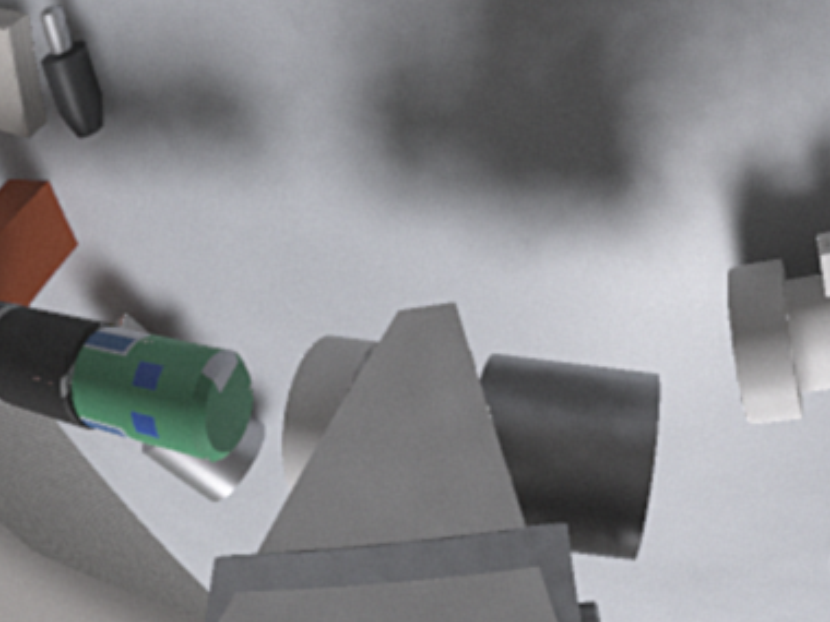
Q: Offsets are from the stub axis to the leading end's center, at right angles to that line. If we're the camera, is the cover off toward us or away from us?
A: away from us
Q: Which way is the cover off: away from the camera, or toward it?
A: away
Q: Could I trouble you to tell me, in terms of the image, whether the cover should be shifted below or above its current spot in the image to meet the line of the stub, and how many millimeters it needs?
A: Below, 1 mm
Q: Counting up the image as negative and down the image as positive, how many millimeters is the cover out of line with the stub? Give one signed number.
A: -1 mm
